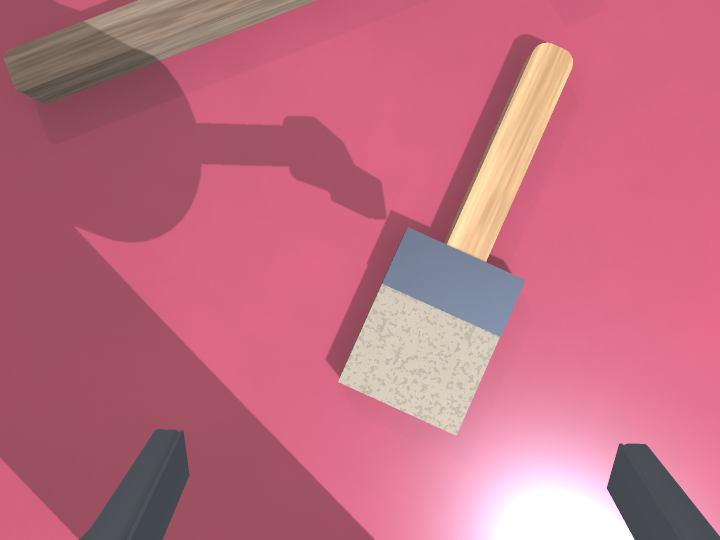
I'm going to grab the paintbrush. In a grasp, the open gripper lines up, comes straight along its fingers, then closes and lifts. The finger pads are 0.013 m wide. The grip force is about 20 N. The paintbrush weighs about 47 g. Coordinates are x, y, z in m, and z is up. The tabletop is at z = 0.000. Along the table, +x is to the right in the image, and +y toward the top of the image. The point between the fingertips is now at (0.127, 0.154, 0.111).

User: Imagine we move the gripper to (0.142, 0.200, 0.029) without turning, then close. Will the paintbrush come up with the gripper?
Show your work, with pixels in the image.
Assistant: Open fingertips: (297, 266) and (547, 273)
Their height above the table: 0.029 m
Way in: clear.
Between the pads: nothing. They close 0.014 m short of it.
Answer: No

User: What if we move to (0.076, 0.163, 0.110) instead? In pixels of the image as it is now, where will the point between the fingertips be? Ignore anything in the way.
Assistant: (176, 419)

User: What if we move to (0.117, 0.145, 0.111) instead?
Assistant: (353, 497)
